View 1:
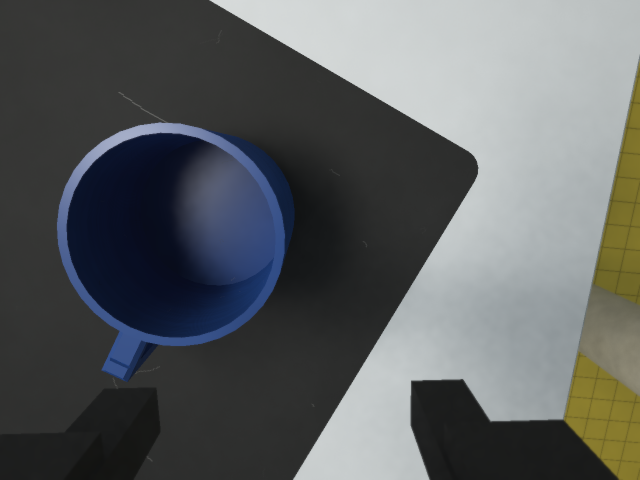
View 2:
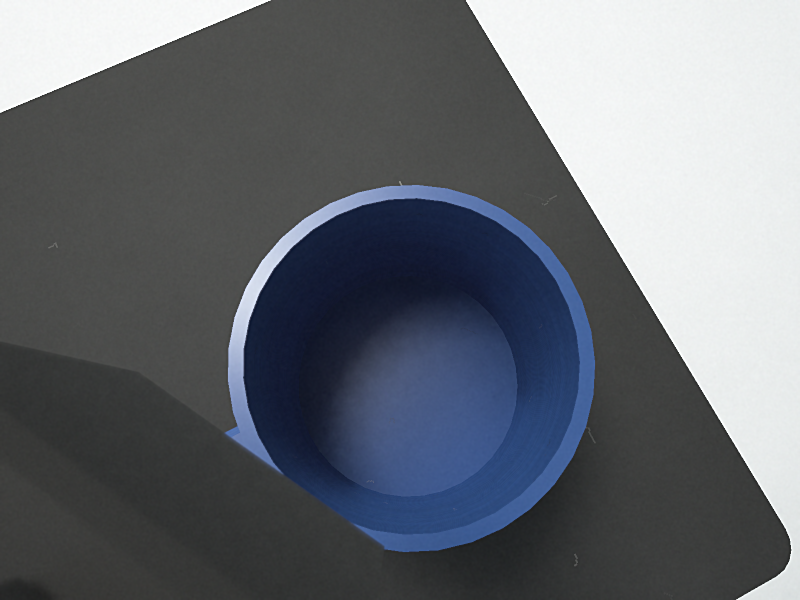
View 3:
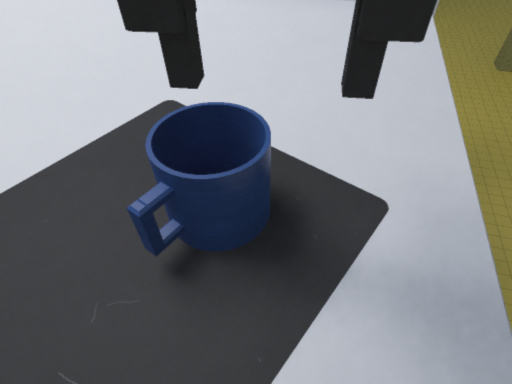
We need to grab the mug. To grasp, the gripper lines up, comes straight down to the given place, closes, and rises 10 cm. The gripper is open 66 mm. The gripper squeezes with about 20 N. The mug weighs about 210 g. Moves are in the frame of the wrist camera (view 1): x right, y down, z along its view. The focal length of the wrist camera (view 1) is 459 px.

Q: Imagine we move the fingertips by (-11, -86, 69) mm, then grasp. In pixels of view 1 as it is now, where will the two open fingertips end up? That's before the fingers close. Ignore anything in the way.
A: (190, 138) and (349, 134)

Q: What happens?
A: A finger hits the mug on the way in.
